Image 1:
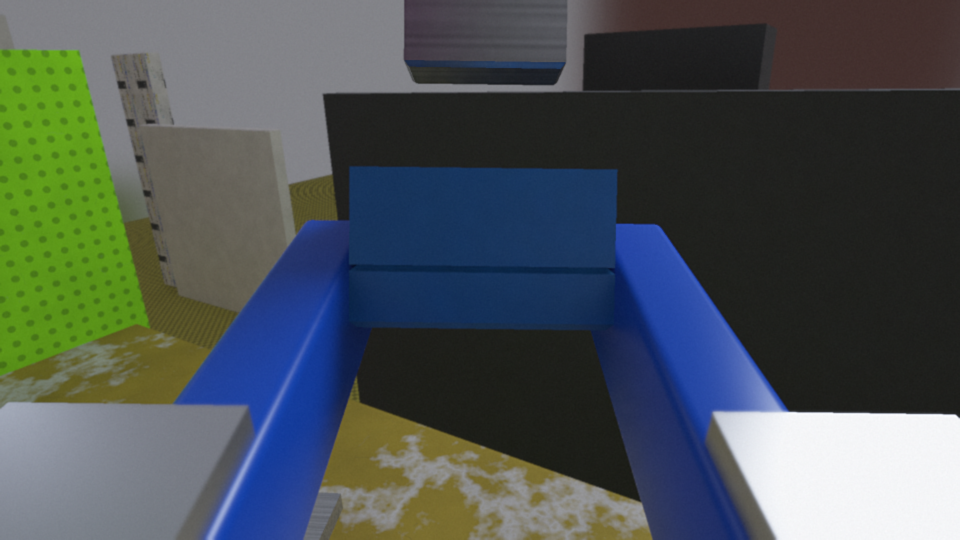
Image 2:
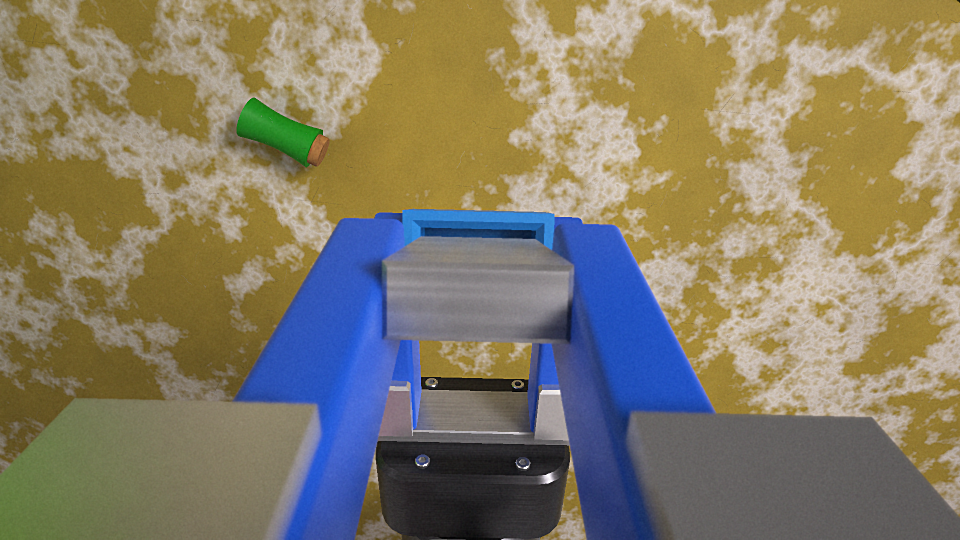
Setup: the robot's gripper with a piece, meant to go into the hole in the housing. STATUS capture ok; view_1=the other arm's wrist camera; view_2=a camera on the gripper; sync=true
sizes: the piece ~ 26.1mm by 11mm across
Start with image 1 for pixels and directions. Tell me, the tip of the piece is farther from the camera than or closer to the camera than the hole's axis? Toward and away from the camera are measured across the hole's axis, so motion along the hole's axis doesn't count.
farther

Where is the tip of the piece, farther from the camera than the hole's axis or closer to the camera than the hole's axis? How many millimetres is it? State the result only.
farther, 1.2 mm

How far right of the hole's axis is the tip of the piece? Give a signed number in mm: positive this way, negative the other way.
+0.1

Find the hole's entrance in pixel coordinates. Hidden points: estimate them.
(483,178)

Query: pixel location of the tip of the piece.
(484,76)

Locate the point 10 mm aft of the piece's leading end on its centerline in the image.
(485,16)

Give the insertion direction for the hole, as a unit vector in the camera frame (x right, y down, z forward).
[-0.01, 1.00, 0.04]

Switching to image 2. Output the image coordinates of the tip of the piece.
(477,261)

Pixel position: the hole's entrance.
(477,258)

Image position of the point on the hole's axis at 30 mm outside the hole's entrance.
(477,273)

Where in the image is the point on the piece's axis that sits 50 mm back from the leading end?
(477,298)

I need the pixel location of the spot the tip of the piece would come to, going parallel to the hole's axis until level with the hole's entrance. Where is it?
(477,254)

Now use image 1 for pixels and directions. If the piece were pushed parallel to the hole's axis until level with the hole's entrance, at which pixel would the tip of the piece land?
(483,179)
